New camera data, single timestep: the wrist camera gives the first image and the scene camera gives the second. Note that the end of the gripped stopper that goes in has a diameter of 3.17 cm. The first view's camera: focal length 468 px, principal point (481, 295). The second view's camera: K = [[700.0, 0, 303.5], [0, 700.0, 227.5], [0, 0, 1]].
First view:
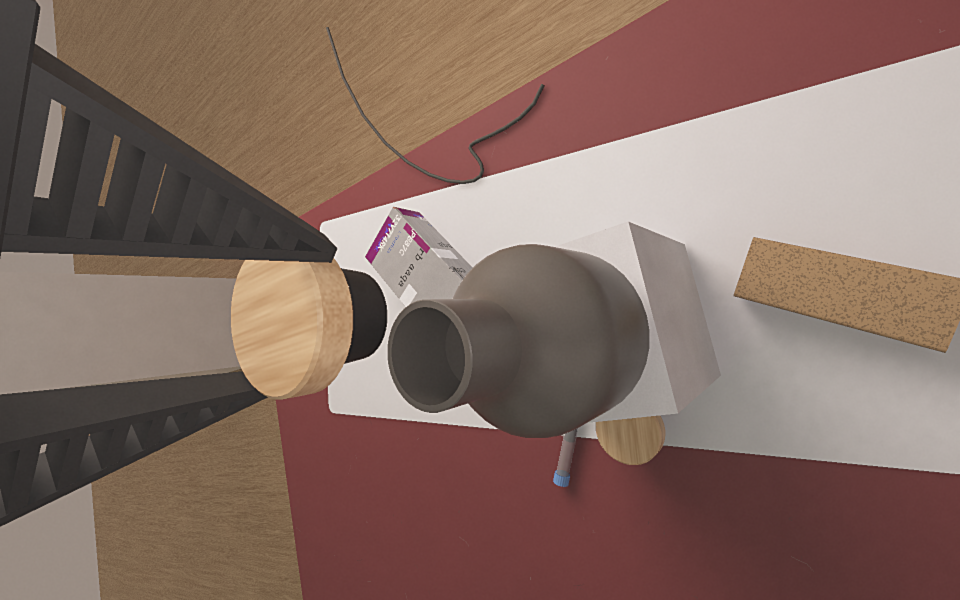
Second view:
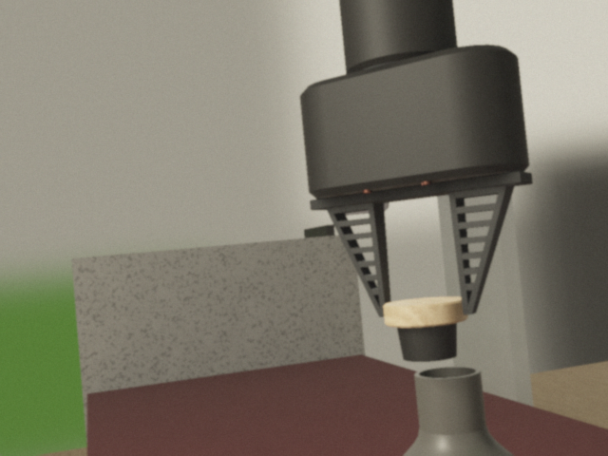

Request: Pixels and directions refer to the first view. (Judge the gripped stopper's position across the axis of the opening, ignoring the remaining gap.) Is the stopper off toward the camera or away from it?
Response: away

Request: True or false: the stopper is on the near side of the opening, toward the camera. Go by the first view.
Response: False

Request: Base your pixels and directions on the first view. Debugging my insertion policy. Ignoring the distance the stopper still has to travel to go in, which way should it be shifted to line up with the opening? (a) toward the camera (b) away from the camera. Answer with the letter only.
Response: a

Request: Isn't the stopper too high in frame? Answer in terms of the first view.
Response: Yes
